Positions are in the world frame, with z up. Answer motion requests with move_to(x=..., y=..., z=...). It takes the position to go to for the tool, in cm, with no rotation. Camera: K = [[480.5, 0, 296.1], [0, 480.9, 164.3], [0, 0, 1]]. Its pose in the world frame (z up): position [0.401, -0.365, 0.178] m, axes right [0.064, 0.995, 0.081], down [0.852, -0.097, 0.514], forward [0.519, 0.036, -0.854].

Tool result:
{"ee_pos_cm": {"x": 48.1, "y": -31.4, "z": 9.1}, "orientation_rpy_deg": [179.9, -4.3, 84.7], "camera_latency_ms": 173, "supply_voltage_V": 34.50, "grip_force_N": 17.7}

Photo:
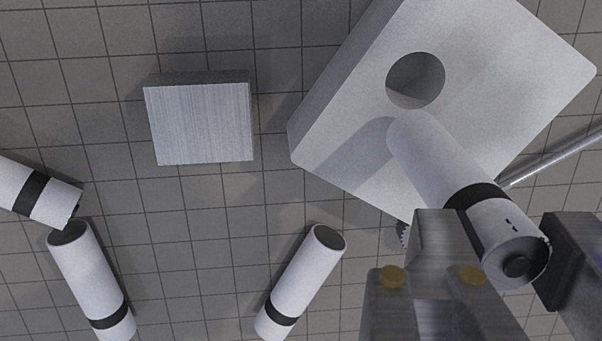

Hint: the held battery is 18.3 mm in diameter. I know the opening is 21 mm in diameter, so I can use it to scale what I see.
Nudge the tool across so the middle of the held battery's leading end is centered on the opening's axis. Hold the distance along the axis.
move_to(x=46.6, y=-31.1, z=9.1)
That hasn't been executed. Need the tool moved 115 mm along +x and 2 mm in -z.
move_to(x=59.6, y=-31.4, z=8.9)
